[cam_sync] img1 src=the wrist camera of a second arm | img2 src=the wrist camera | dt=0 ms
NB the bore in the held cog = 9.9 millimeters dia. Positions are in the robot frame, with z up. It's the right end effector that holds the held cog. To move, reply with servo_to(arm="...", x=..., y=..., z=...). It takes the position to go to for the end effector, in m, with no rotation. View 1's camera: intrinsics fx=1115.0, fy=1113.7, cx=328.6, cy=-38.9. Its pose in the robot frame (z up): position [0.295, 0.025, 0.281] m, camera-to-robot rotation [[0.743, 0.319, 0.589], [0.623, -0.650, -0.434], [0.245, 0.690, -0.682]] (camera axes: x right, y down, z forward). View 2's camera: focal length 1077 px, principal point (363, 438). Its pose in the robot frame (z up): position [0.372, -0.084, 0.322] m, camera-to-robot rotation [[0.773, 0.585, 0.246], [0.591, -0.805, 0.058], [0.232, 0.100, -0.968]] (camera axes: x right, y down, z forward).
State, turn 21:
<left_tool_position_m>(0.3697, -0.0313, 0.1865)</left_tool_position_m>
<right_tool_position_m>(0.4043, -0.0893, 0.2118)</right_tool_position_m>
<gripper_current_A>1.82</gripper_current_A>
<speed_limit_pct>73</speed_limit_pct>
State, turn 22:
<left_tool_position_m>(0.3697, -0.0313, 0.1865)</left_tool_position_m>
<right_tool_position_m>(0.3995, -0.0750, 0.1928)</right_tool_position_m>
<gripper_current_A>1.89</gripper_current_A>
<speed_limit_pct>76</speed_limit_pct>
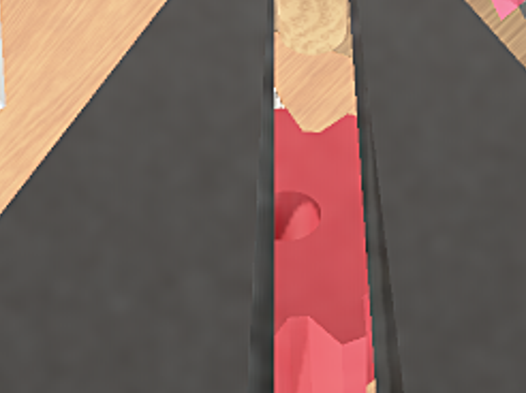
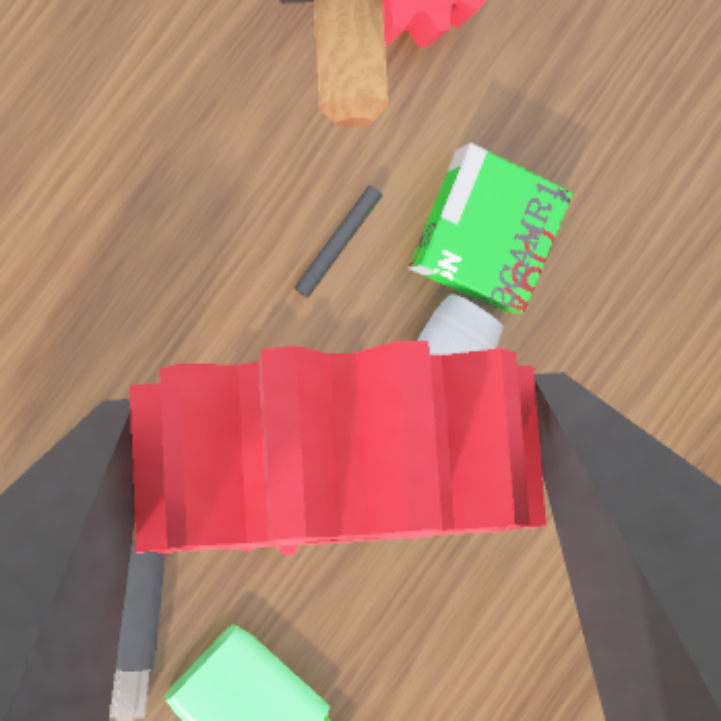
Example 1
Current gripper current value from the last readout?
1.89 A
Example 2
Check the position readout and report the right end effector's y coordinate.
-0.0750
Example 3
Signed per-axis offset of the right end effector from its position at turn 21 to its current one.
(-0.0048, 0.0143, -0.0190)
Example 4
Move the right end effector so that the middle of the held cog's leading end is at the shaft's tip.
servo_to(arm="right", x=0.3833, y=-0.0473, z=0.1880)
